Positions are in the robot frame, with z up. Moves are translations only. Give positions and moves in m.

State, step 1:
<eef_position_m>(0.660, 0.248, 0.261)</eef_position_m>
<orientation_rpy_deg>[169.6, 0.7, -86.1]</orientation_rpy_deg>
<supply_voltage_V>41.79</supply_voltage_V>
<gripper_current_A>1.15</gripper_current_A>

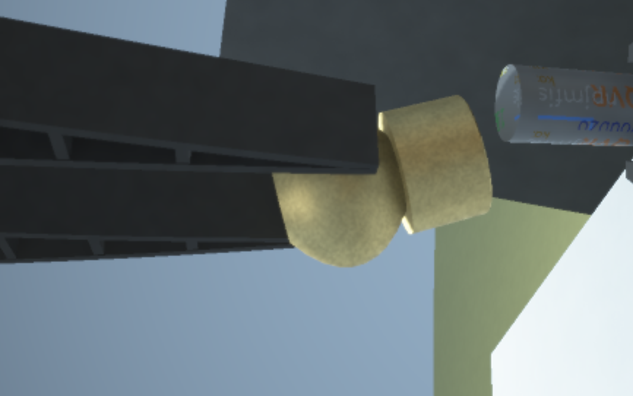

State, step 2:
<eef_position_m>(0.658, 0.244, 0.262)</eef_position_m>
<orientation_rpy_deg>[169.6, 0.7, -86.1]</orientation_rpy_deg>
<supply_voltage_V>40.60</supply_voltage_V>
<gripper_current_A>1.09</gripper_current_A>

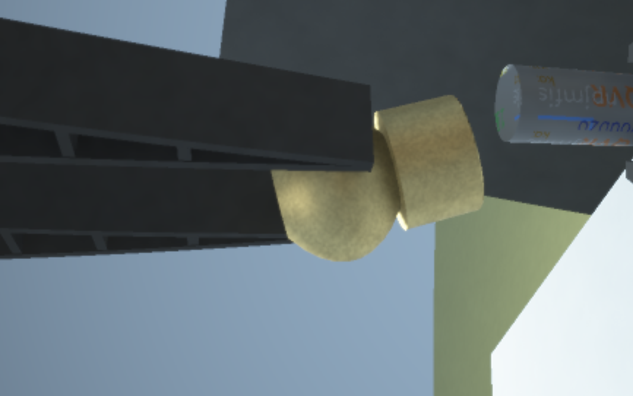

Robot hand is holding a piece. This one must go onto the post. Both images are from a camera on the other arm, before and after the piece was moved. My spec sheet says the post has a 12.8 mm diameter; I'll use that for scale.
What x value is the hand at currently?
0.658 m
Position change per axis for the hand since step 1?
(-0.002, -0.004, 0.001)
